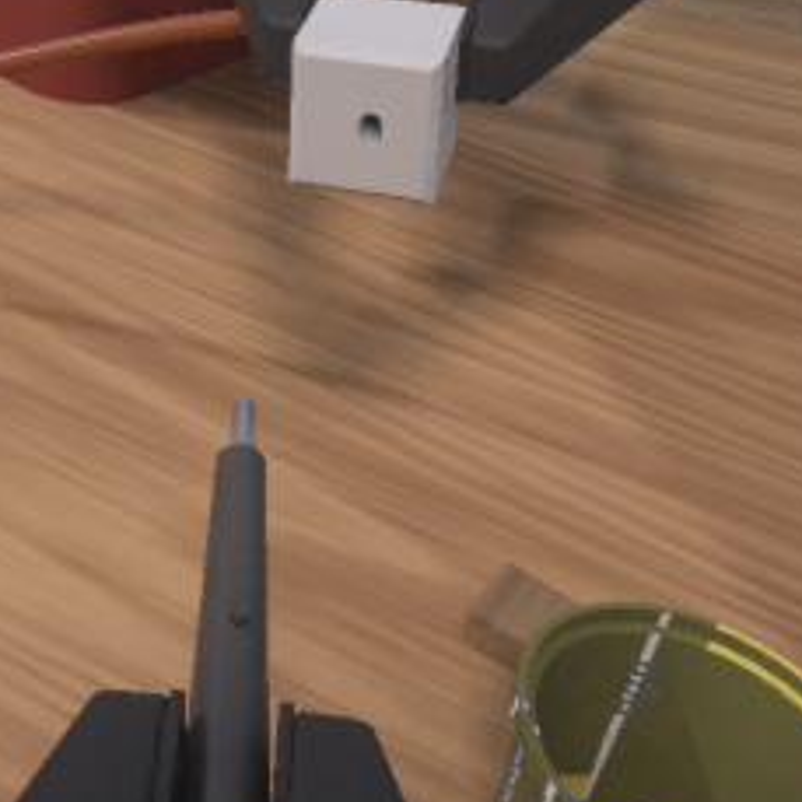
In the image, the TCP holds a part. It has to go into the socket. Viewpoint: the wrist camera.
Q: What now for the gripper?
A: Swing the part's back end 16 deg to the left and 5 deg nearer to the camera, pivoting on its tip. Turn it 10 deg anticlockwise, as seen from its back end. Move the part 0.9 mm nearer to the camera. Then guide it straight in.
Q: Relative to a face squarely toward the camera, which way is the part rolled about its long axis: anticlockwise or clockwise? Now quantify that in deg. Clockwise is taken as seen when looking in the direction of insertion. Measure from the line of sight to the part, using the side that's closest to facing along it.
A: Unclear from this view: probably between 32 deg clockwise and 3 deg clockwise. A closer look or another angle would help.
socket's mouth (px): (370, 129)
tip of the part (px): (243, 412)
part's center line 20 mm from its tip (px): (232, 624)
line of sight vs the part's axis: 47 deg
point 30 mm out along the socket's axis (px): (304, 271)
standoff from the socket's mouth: 50.5 mm
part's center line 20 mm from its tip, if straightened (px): (165, 580)
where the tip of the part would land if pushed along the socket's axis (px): (369, 137)
